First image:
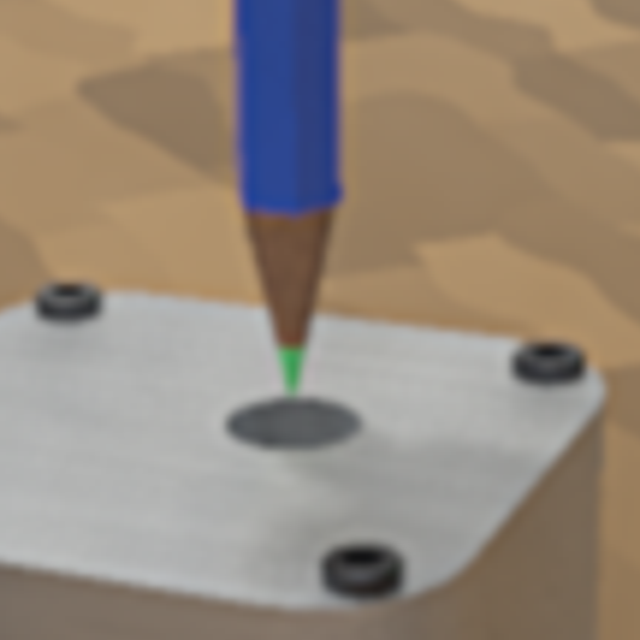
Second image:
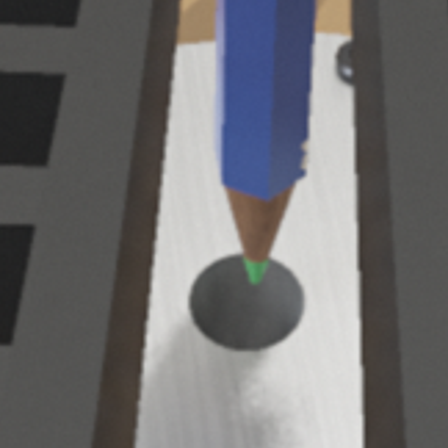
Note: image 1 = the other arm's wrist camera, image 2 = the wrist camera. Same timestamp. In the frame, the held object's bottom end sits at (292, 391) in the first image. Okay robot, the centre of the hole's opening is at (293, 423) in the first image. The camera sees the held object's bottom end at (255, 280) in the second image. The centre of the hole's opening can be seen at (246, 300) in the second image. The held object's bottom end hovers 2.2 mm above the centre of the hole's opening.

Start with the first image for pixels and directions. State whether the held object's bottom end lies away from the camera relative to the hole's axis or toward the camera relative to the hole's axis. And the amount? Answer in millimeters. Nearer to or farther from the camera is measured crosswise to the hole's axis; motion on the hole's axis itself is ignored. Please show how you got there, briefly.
The first image: bottom at (292, 391), hole at (293, 423)
The second image: bottom at (255, 280), hole at (246, 300)
Let g be the gap along the axis, d the offset away from the first image's camera, and s the offset to the right in the first image
s ≈ 0.0 mm
In the first image it looks 2.4 mm out along the axis: 0.92 g + 0.39 d = 2.4
In the second image it looks 0.7 mm across the axis (right is positive): 0.84 d + 0.54 s = 0.7
Solving: g = 2.3 mm, d = 0.8 mm
Final answer: away, 0.8 mm

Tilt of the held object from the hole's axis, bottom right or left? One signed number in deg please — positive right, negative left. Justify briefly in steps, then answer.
Bottom at (292, 391)
20 mm back along its center line: (287, 131)
If it were straight, that would be at (287, 131)
The difference has a component of 0.0 px right
At about 14.09 px/mm, that's 0.0 / 14.09 = 0.0 mm
Its top leans asin(0.0 / 20) = 0° that way
Final answer: 0
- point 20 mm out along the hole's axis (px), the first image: (288, 164)
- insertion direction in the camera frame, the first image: [0.05, 0.90, 0.43]
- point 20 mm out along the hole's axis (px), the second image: (252, 143)
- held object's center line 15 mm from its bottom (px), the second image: (260, 162)
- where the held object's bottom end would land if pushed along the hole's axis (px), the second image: (255, 296)
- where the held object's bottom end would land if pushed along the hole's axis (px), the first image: (292, 418)

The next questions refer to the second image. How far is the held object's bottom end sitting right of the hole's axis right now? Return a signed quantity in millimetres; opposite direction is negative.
0.7

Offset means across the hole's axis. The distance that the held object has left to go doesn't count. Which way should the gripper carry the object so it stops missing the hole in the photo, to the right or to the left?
It should carry it to the left.
